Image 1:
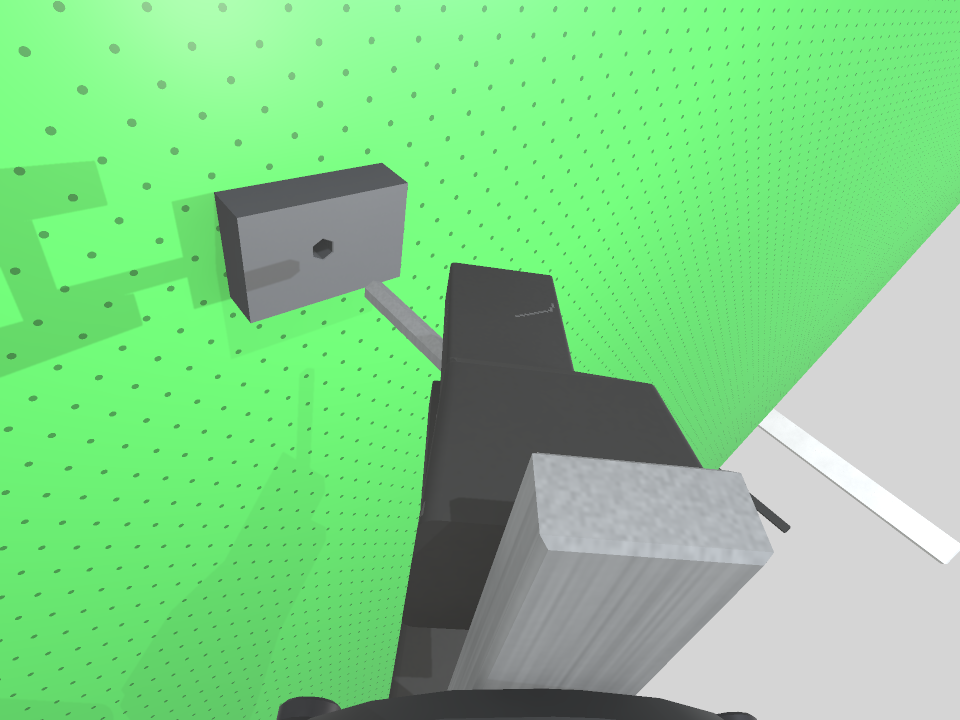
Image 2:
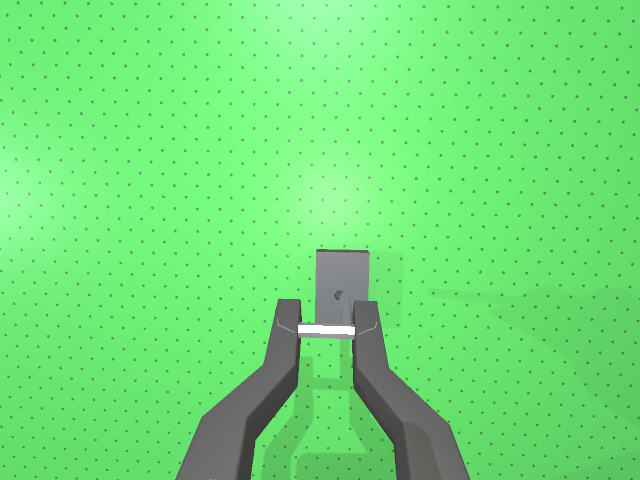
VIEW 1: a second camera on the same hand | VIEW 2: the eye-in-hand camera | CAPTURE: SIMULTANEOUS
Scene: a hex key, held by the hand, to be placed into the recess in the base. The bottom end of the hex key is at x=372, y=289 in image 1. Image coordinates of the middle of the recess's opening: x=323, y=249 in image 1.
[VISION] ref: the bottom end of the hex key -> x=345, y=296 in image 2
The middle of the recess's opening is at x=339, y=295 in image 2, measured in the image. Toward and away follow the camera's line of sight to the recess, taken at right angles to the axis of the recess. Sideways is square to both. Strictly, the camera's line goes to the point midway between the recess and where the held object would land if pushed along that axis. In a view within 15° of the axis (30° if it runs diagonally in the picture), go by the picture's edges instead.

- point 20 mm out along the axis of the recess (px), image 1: x=369, y=295
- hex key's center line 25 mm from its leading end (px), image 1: x=438, y=351
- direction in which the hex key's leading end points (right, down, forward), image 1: [-0.64, -0.57, 0.51]
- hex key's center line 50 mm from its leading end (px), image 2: x=347, y=333
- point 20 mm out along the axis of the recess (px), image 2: x=340, y=306
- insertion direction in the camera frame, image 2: [0.02, -0.10, 0.99]
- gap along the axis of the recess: 16.0 mm
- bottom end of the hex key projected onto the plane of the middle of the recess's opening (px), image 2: x=343, y=289
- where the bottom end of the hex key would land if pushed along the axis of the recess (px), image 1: x=336, y=253

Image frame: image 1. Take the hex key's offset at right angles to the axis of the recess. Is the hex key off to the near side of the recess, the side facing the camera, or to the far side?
far

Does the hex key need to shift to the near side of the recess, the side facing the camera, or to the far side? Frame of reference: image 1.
near

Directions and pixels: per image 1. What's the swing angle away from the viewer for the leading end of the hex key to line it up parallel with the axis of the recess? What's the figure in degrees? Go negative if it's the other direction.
-1

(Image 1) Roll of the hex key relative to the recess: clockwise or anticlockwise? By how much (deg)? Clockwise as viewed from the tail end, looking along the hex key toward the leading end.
0°

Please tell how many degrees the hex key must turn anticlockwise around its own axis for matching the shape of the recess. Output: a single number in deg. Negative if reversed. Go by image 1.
0

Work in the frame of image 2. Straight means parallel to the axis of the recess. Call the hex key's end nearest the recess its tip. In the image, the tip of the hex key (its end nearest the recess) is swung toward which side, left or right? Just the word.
right
